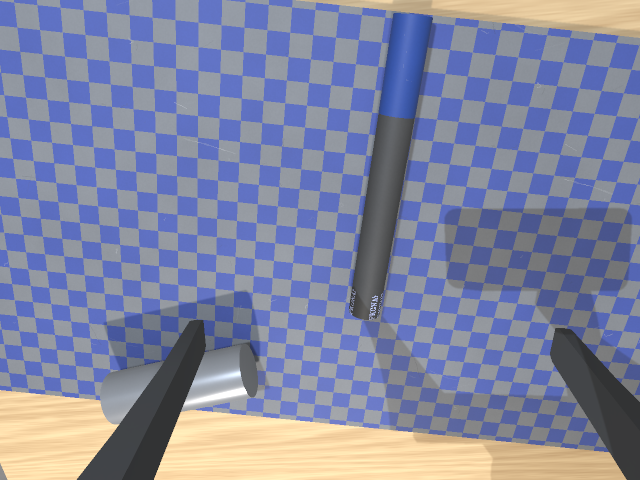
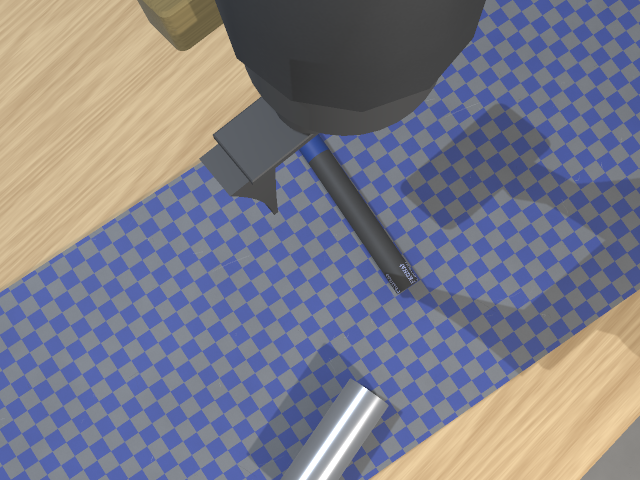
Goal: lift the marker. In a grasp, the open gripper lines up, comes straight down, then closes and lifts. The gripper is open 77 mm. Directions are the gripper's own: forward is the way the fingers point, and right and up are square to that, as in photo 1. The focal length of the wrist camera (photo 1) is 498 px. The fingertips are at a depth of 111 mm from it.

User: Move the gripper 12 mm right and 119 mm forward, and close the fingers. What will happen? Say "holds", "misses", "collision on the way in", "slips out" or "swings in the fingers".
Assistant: misses
